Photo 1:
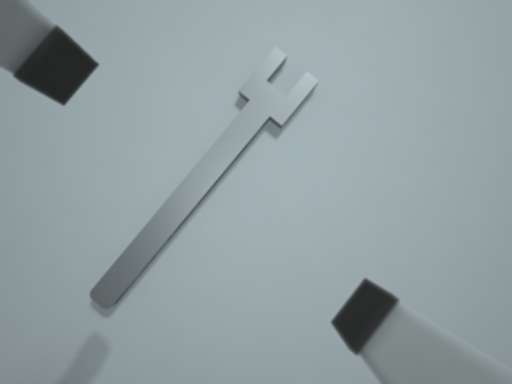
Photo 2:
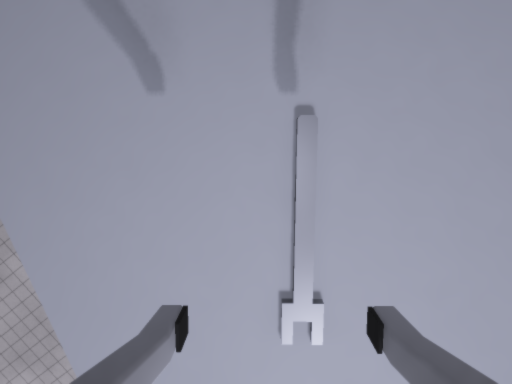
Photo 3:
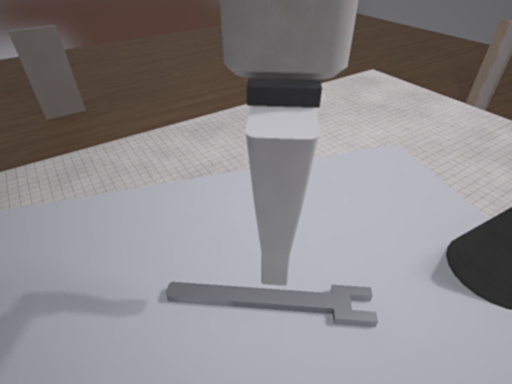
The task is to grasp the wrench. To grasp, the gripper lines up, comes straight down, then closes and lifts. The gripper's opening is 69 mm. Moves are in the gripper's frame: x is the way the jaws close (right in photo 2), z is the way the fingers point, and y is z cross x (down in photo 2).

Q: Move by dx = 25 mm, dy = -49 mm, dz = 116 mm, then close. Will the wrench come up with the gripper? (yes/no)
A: yes

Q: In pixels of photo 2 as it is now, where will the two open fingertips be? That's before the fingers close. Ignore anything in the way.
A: (256, 169) and (356, 169)

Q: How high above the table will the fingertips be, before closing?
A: 3 mm

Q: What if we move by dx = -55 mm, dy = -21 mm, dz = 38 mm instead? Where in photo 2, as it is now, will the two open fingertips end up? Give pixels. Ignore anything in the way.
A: (92, 239) and (232, 239)

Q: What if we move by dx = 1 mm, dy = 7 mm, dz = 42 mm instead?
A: (208, 290) and (344, 290)
